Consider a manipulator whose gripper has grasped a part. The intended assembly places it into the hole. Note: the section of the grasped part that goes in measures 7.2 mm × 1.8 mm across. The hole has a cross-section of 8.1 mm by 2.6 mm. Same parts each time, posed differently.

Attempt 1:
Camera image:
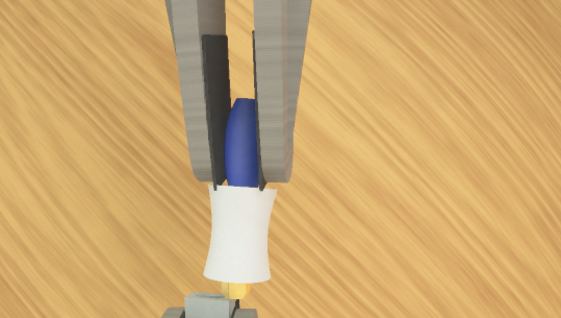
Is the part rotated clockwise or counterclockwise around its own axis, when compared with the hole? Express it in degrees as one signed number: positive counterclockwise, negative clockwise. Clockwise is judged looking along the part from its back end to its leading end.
27
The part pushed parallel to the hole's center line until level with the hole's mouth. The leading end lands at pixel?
[236, 299]

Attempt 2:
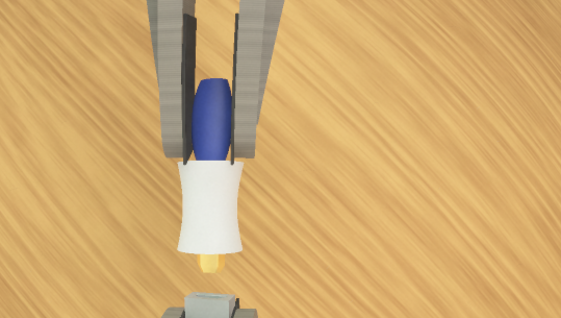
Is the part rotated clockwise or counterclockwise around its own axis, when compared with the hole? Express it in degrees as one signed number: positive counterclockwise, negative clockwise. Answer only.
0
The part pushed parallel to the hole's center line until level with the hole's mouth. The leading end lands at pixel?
[210, 295]

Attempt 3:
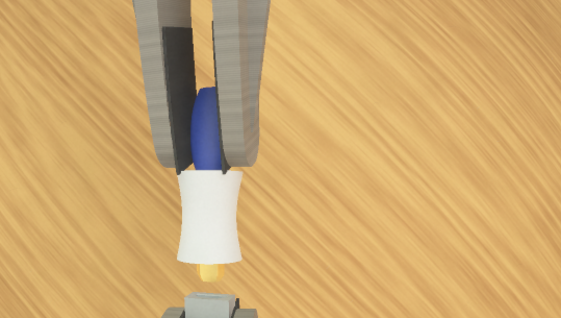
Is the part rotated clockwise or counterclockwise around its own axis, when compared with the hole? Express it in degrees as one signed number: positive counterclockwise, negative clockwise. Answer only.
0
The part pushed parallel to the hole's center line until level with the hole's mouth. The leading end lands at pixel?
[210, 296]

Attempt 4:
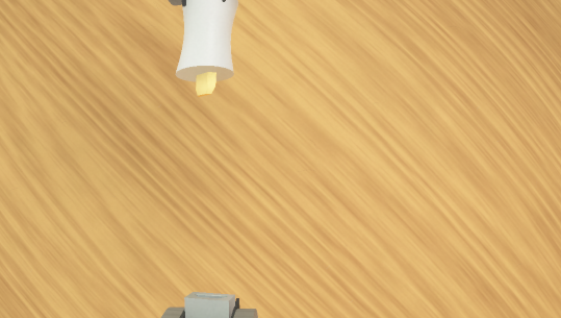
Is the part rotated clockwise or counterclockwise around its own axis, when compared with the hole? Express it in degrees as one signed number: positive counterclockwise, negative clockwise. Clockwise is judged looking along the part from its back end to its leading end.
-28
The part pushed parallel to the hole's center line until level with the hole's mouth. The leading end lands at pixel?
[200, 289]
